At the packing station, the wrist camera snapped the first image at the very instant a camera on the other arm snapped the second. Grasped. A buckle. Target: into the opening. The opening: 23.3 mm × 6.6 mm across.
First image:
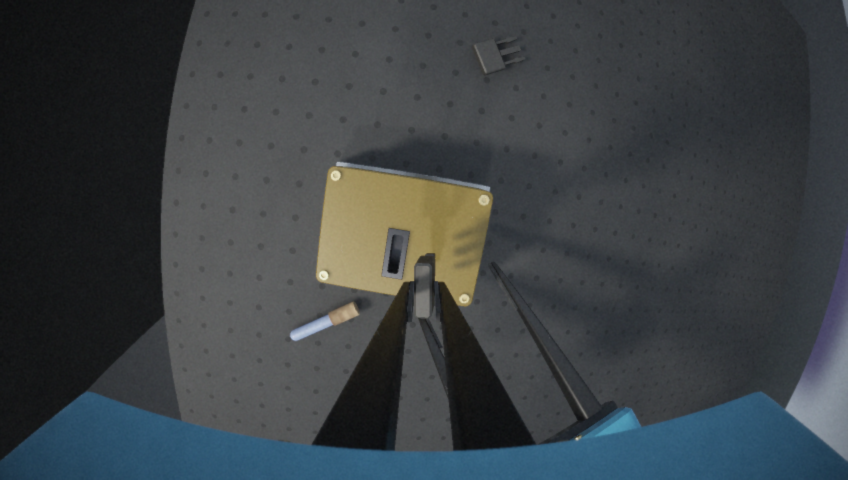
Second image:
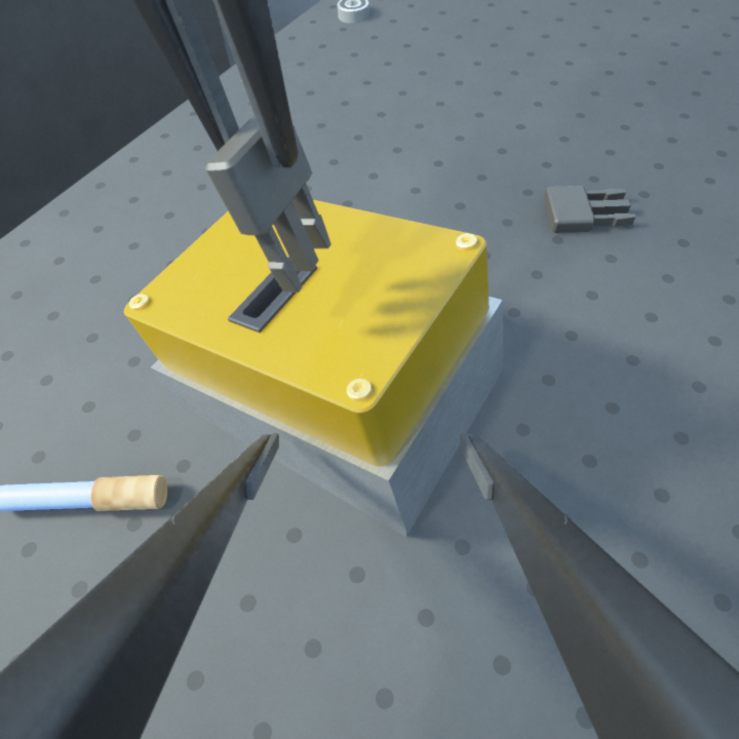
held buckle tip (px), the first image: (430, 270)
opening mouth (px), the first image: (395, 254)
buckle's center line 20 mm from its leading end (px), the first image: (426, 281)
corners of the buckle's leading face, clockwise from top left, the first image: (426, 253), (435, 253), (435, 288), (426, 288)
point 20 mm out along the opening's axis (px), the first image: (392, 263)
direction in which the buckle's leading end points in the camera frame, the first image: [0.12, -0.17, 0.98]
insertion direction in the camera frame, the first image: [0.00, -0.19, 0.98]
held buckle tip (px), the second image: (308, 267)
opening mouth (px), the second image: (272, 290)
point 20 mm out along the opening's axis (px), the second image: (249, 237)
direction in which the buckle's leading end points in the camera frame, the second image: [0.29, 0.66, 0.70]
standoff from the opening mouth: 16.8 mm
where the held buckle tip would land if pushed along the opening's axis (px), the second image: (324, 312)
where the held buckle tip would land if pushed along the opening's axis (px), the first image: (430, 263)
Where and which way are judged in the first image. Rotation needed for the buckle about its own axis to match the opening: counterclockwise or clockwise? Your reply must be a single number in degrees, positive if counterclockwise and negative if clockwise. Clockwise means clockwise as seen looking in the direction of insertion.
-10
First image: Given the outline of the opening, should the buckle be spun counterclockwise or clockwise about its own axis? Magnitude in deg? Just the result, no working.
10° clockwise
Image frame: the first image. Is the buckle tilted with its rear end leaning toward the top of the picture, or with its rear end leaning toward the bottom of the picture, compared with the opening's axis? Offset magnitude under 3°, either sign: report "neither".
neither
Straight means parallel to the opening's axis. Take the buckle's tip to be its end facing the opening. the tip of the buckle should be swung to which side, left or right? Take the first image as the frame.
left
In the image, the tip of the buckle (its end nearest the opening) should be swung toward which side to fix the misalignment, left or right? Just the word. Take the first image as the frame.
left
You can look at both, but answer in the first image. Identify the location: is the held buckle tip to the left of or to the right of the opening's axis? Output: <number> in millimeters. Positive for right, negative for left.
20.4
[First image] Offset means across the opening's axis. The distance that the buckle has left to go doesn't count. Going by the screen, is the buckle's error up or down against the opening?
The error is down on the screen.
